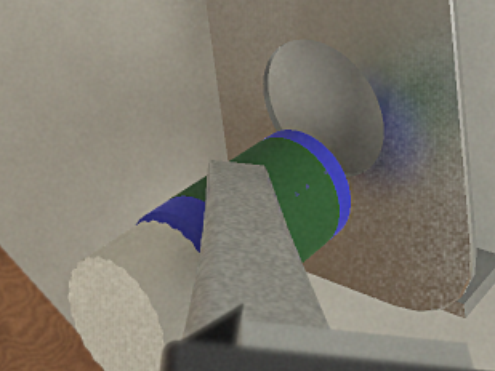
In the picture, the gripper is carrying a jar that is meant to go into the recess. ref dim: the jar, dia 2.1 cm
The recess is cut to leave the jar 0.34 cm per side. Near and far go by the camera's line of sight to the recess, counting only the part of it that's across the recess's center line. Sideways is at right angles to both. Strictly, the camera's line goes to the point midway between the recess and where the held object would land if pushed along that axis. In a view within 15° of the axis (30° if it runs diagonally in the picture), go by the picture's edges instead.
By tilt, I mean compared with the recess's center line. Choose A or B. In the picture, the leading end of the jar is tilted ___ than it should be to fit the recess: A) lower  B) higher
A

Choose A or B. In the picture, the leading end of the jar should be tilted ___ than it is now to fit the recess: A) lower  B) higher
B

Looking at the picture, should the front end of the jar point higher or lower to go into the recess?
higher

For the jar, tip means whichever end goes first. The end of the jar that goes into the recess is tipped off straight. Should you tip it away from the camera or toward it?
toward

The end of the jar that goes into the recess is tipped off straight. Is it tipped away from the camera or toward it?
away

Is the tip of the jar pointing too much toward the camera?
No

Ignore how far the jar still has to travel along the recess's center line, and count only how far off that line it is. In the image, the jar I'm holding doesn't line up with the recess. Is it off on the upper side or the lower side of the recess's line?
lower

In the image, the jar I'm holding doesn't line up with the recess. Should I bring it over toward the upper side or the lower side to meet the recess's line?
upper

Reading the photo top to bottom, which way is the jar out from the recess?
Toward the bottom
